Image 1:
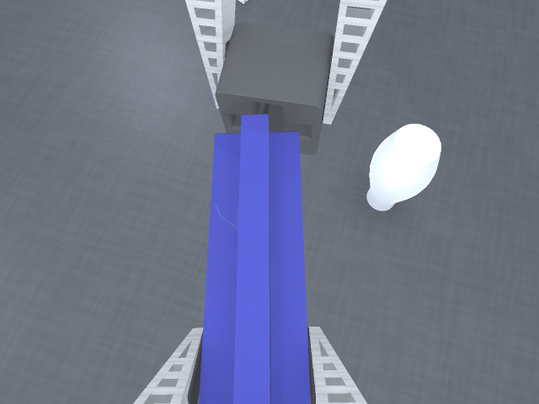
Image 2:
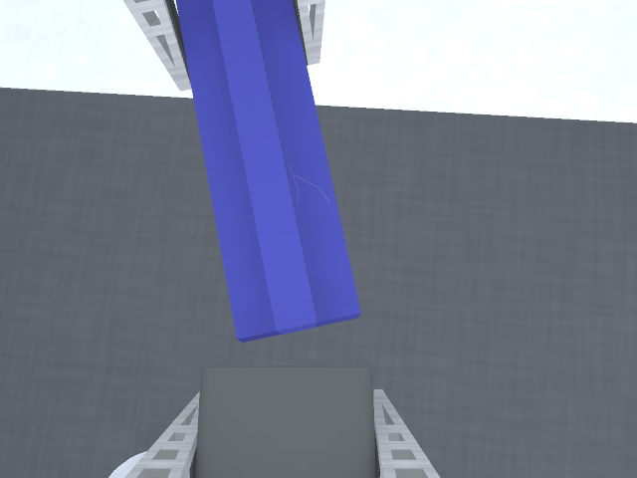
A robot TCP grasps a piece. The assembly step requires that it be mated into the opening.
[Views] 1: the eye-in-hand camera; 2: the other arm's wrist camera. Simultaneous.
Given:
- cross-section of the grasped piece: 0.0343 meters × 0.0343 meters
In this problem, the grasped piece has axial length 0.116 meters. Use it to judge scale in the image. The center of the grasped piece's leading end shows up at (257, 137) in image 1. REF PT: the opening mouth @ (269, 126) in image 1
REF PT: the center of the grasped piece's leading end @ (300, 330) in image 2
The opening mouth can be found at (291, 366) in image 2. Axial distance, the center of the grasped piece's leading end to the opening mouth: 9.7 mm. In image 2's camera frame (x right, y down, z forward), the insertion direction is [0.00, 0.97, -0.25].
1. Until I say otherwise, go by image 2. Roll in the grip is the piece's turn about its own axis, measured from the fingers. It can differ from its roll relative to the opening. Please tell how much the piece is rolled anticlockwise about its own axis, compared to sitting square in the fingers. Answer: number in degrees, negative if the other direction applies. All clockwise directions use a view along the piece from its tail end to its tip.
0
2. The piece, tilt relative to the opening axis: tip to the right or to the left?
right
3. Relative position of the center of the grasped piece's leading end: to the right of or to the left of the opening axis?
right
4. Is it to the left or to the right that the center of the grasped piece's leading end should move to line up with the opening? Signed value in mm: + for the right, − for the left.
-3
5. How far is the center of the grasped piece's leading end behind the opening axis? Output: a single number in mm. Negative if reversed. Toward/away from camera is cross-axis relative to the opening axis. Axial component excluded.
-7
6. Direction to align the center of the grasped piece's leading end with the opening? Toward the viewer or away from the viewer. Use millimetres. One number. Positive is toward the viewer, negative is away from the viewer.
-7
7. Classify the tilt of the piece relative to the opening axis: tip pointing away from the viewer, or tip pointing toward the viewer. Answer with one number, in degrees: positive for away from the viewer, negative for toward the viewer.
+5
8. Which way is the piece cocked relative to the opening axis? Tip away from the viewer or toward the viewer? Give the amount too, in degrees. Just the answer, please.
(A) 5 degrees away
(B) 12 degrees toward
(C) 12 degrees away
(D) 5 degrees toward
A
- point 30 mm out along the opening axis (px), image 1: (256, 189)
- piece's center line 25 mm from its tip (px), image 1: (257, 191)
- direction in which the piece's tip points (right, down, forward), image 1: [-0.01, -0.90, 0.43]
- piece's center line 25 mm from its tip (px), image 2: (283, 243)
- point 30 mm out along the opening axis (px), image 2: (292, 263)
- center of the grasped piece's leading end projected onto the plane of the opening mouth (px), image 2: (300, 365)
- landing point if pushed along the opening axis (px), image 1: (262, 117)
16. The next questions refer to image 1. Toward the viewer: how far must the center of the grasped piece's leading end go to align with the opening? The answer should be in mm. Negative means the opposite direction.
-6
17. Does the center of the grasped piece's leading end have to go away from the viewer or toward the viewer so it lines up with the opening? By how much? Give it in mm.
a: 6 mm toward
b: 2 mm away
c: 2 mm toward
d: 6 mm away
d
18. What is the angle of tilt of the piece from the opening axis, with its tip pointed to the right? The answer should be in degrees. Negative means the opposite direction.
-11
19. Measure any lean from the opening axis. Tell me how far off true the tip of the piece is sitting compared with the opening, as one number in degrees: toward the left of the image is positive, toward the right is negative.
11°
